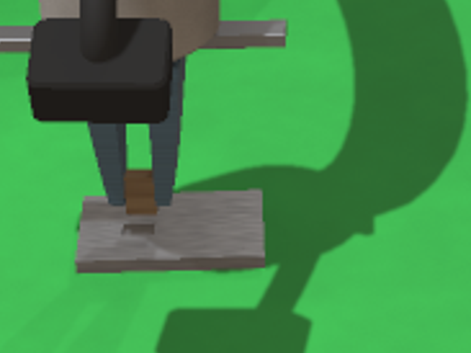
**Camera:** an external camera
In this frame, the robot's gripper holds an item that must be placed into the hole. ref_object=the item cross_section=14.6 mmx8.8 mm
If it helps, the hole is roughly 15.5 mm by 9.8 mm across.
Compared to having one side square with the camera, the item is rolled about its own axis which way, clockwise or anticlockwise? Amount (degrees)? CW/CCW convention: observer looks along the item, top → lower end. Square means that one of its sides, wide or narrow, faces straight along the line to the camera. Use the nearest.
Can't tell exactly from this view: probably between 38 deg clockwise and 3 deg clockwise. I'd look again from closer, or from another side.

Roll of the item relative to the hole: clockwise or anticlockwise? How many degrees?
Unclear from this view: somewhere between 29 deg clockwise and 7 deg anticlockwise. A closer look or another angle would help.
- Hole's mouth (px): [138, 229]
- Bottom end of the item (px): [142, 209]
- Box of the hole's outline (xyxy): [122, 223, 155, 235]
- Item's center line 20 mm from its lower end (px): [140, 173]
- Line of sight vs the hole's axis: 56 deg
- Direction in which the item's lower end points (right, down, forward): [0.12, 0.75, 0.65]
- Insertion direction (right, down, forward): [0.12, 0.75, 0.65]
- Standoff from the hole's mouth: 11 mm
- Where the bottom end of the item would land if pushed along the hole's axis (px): [144, 229]
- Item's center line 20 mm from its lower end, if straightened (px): [140, 173]
